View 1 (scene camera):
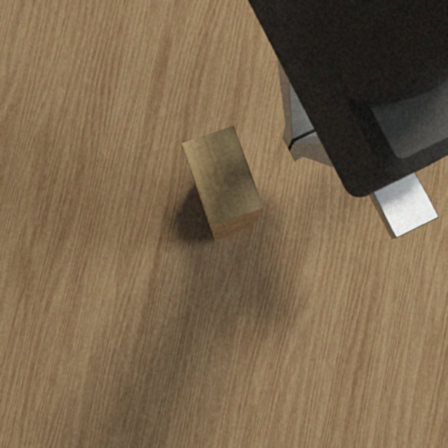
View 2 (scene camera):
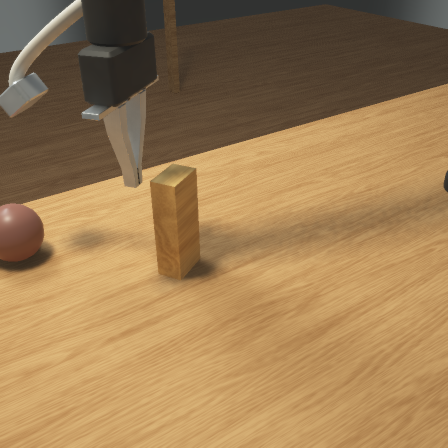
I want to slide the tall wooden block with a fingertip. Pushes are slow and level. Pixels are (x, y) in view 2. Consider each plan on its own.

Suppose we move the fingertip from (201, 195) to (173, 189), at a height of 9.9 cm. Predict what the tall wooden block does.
It starts to tip over.

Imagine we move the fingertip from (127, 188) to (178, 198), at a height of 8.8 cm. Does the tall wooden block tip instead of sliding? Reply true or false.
true
